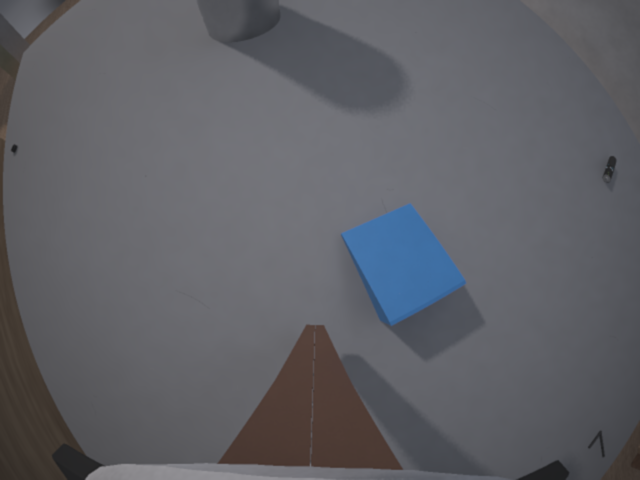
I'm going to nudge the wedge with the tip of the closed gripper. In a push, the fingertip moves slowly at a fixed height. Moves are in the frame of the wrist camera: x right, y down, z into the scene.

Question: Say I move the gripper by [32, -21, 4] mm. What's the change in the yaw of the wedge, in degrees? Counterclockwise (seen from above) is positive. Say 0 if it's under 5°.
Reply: 0

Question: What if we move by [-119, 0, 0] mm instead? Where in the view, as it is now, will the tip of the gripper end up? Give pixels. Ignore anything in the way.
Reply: [117, 316]

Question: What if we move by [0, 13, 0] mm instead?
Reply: [315, 357]

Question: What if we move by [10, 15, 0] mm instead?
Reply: [334, 360]

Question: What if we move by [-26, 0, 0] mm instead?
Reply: [263, 331]
